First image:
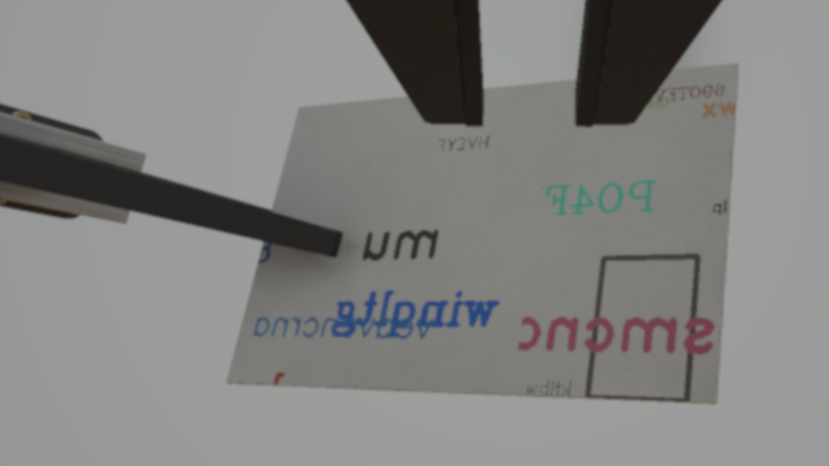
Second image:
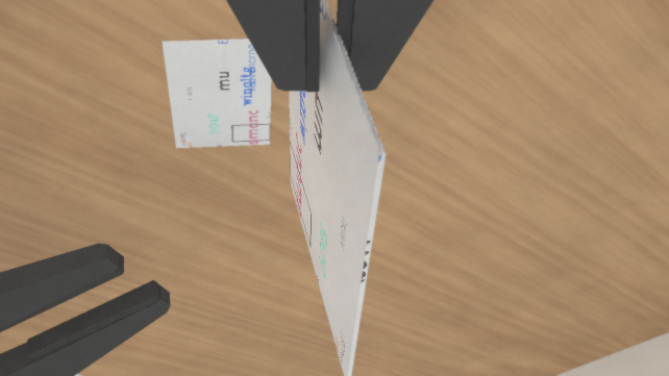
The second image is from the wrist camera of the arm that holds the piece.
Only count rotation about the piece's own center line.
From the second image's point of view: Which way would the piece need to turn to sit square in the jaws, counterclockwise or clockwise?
clockwise
